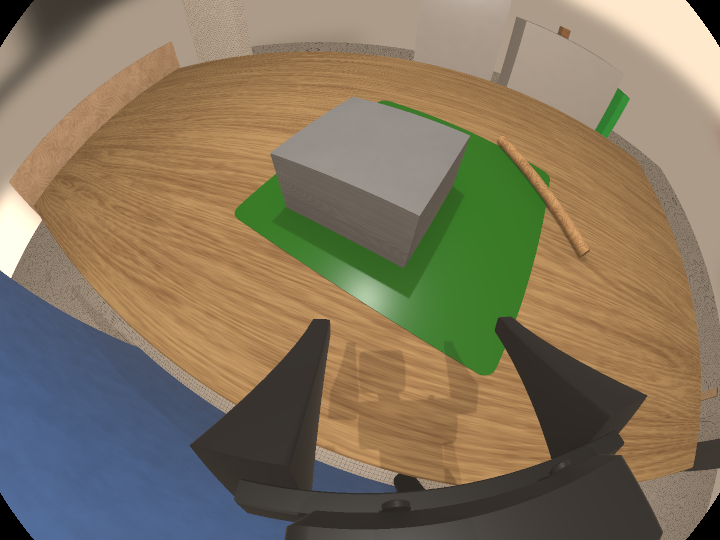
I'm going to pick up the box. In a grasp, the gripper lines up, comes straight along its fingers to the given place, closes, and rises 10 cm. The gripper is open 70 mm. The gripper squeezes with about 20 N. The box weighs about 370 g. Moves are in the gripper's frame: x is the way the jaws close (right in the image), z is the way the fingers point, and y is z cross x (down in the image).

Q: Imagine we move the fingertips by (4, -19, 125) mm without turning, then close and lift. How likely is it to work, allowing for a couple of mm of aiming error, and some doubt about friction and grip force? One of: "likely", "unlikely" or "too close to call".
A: unlikely

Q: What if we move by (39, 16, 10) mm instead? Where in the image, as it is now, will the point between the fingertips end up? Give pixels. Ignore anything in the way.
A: (487, 339)

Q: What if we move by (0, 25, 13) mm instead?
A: (407, 355)

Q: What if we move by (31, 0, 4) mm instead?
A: (485, 319)

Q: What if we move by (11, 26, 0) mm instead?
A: (434, 372)

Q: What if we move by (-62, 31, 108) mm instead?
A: (313, 283)

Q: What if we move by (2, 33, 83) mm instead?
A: (394, 301)

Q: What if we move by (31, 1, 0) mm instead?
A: (487, 326)

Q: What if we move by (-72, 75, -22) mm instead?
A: (265, 457)
